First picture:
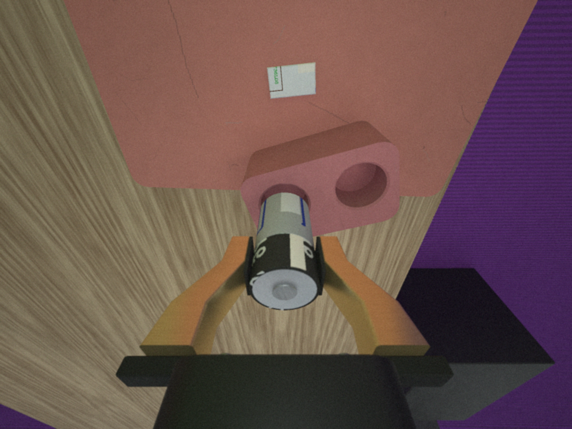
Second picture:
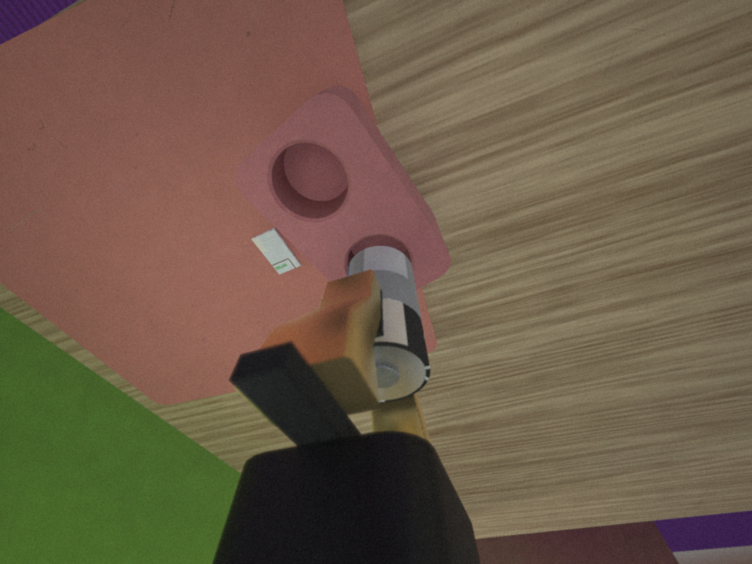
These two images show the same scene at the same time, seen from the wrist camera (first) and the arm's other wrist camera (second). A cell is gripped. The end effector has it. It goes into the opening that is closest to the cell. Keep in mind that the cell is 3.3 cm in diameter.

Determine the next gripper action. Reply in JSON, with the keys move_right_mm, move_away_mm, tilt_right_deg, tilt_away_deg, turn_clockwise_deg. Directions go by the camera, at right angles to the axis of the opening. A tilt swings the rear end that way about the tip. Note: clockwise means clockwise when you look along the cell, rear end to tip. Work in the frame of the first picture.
{"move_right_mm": 0.0, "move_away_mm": -0.4, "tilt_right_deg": 0, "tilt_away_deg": 0, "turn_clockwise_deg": 0}
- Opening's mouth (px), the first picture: (284, 206)
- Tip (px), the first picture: (284, 213)
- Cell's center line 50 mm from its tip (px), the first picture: (284, 271)
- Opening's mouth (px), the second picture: (379, 265)
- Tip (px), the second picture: (380, 273)
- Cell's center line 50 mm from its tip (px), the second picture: (381, 350)
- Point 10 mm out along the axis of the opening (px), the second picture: (379, 276)
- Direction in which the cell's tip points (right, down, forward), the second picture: [0.00, -0.58, 0.81]
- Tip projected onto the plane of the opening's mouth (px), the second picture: (379, 265)
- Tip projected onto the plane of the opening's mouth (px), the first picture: (284, 206)
